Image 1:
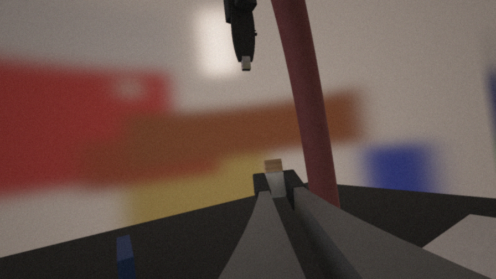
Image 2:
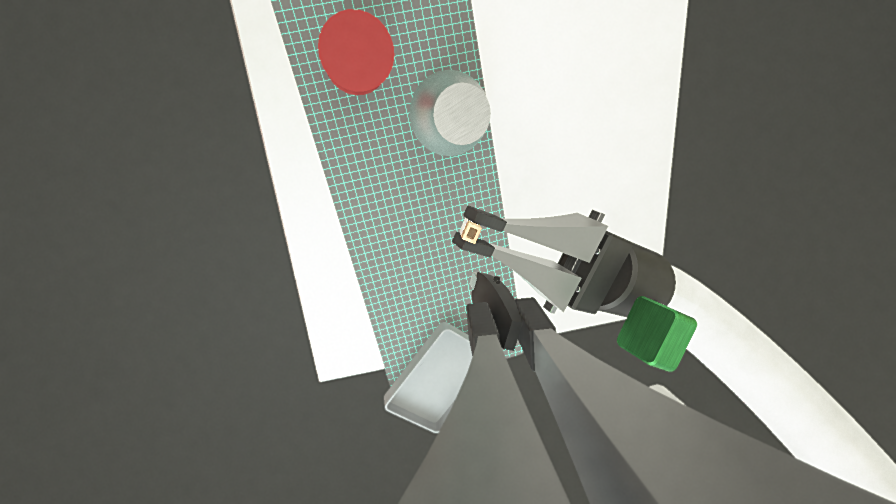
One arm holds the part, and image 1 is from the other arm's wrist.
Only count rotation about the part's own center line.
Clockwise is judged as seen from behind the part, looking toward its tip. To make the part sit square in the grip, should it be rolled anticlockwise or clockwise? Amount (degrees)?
anticlockwise, 19.9 degrees

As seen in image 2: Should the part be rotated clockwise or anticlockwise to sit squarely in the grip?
anticlockwise

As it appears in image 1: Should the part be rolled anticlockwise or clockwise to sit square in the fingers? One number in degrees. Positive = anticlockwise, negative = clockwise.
-19.9

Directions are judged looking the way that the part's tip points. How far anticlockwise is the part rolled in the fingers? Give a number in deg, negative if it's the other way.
-19.9
